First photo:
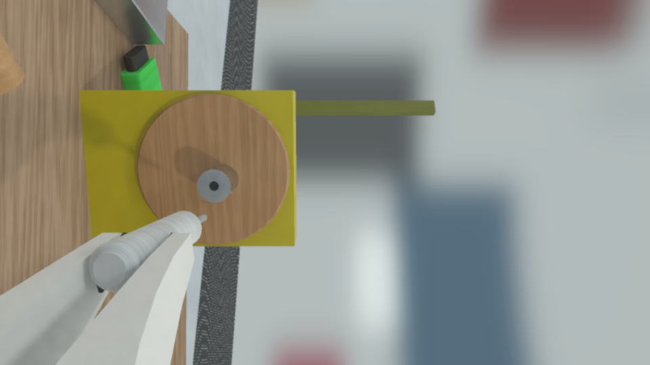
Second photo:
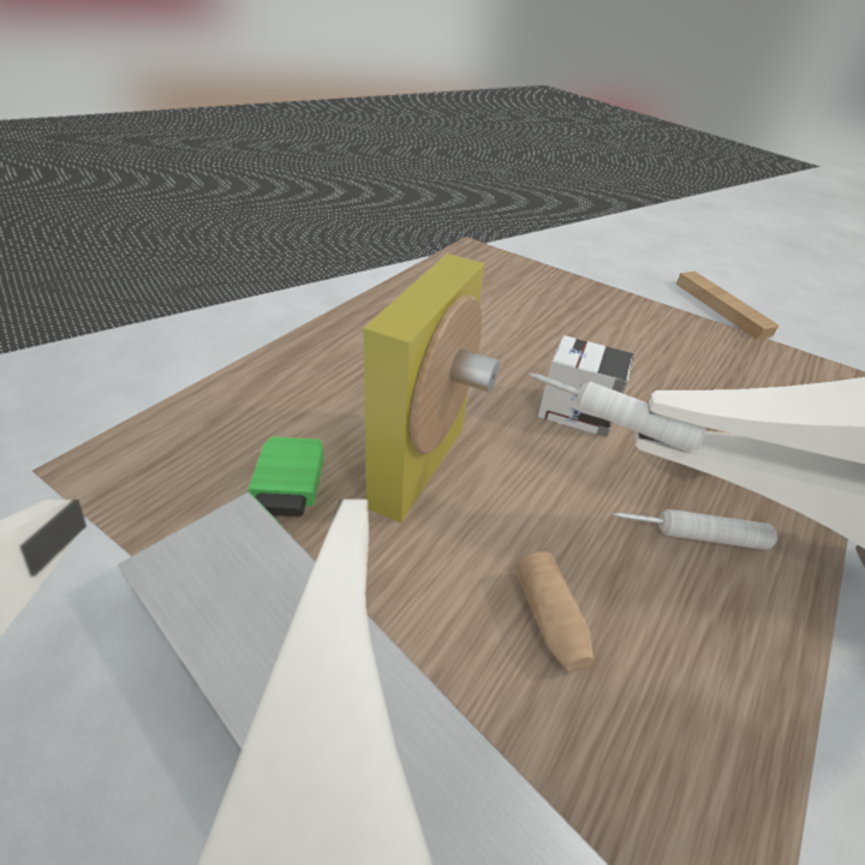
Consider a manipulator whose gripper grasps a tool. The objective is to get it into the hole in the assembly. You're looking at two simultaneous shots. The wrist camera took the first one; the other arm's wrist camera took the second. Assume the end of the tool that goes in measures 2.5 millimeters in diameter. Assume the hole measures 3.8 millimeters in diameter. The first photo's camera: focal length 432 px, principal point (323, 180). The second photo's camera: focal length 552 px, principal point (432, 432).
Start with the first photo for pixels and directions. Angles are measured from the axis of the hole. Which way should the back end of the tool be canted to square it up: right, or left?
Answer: It should be canted right.
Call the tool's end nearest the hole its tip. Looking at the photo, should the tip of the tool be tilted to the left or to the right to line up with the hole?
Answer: To the left.
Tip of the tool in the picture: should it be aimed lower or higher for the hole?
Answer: higher
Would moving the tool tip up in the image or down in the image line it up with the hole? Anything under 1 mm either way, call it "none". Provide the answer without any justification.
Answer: up
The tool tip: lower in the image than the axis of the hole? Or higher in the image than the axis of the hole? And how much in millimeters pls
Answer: lower, 9 mm
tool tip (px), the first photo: (206, 215)
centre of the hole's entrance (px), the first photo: (213, 186)
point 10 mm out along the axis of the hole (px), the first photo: (207, 190)
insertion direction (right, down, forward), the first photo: [0.00, -0.16, 0.99]
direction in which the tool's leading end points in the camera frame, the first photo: [0.03, -0.09, 1.00]
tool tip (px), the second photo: (528, 373)
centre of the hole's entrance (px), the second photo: (493, 376)
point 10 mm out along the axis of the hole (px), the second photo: (518, 384)
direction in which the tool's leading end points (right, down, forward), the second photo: [-0.87, -0.39, 0.30]
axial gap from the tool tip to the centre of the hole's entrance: 11 mm
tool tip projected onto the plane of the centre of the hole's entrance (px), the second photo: (501, 365)
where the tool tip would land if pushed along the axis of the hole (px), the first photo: (214, 208)
